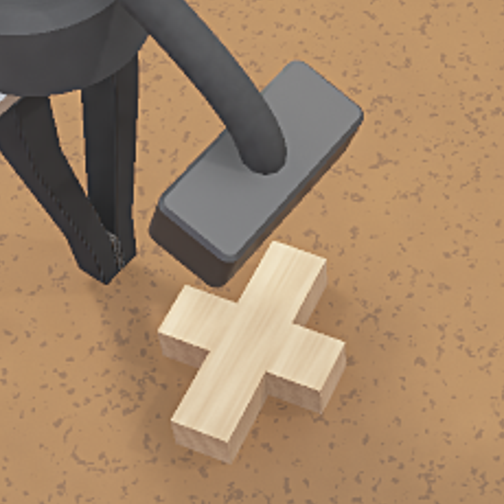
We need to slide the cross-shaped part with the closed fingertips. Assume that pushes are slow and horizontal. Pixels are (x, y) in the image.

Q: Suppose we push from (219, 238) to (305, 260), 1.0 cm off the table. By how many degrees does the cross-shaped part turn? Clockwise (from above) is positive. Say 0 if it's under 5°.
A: 21
